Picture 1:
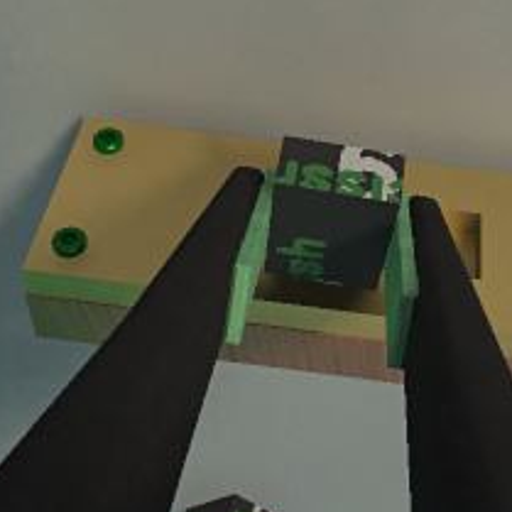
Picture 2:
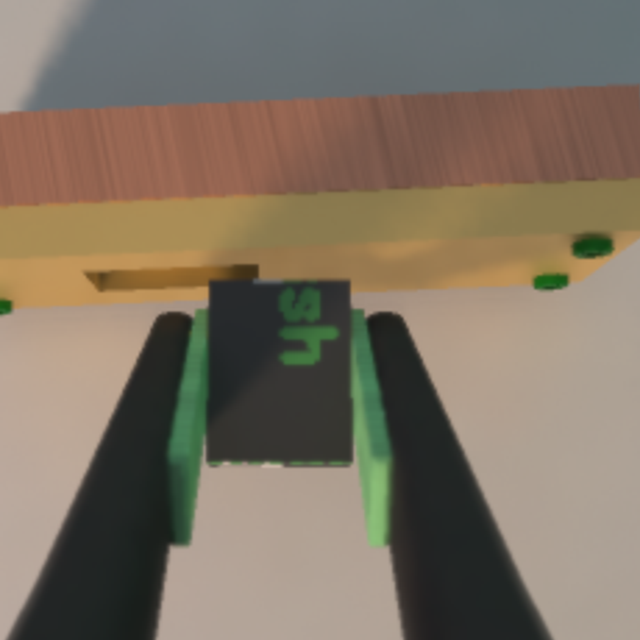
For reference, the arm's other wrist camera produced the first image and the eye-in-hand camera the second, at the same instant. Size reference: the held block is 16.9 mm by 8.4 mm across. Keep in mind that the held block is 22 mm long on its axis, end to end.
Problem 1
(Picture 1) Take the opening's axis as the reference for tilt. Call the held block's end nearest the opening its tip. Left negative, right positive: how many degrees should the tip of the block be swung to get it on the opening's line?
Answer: 2.7°

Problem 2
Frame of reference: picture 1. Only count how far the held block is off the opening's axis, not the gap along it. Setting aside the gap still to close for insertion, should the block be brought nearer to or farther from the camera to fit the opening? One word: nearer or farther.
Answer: farther

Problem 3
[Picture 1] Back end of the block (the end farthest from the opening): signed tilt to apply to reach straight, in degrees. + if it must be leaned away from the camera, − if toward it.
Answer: 2.1°

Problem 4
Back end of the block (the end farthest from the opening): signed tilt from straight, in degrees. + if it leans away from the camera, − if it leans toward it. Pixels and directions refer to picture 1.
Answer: -2.1°

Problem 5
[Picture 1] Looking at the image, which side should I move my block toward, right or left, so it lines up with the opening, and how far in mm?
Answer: Right, 13 mm
